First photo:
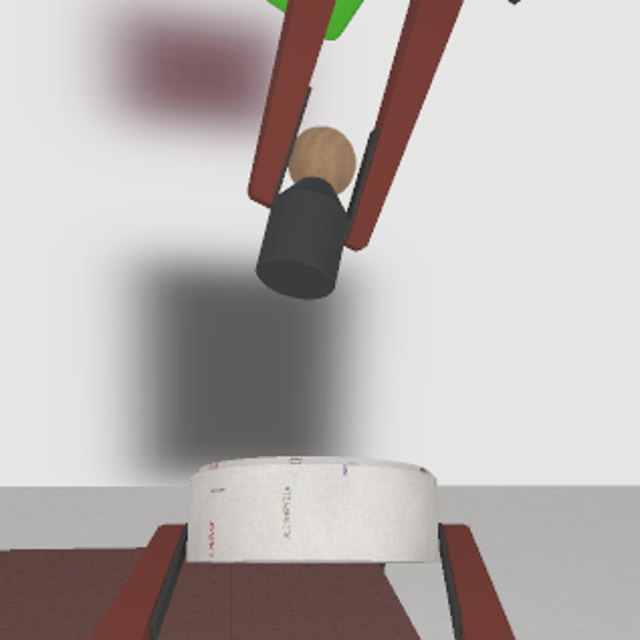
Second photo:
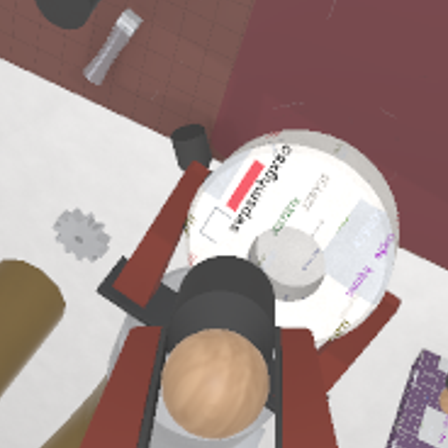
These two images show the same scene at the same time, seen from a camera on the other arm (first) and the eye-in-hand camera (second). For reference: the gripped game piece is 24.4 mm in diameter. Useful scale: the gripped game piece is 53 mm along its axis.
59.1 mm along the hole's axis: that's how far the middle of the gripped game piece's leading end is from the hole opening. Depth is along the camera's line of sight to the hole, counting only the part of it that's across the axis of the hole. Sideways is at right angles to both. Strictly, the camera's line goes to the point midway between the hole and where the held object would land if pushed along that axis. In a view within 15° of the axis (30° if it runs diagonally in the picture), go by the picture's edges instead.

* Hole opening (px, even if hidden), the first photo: (323, 472)
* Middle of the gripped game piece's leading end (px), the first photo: (295, 280)
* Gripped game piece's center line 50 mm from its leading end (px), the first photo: (326, 143)
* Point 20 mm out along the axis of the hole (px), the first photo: (323, 400)
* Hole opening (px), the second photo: (285, 264)
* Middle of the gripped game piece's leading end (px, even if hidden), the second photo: (226, 300)
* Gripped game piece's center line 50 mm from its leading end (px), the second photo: (212, 401)
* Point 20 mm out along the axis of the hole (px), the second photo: (272, 287)
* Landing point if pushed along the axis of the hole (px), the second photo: (275, 228)
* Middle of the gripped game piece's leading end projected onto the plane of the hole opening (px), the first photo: (291, 475)
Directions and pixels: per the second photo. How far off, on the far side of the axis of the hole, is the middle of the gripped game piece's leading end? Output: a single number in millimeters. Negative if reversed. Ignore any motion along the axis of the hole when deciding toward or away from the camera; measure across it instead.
-9
